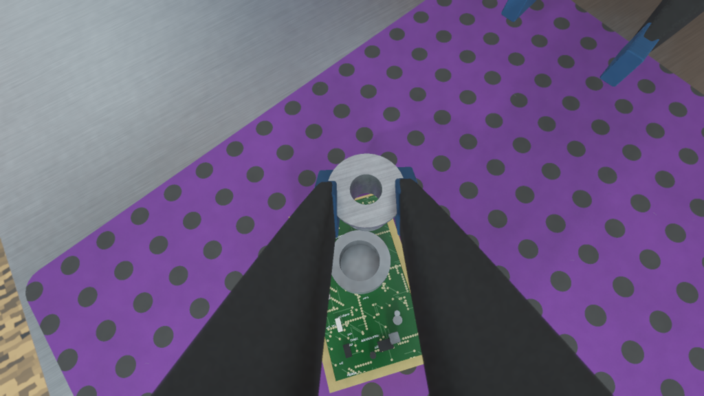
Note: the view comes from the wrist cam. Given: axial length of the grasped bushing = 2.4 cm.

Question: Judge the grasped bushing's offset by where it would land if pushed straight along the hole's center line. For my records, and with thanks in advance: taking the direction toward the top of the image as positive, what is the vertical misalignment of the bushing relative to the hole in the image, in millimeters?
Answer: +15 mm

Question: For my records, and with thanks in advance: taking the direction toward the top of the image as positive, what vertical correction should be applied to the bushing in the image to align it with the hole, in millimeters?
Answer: -15 mm

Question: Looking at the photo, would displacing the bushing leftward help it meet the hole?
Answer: Yes

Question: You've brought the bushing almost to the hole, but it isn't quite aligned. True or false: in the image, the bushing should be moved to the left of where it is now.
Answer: True
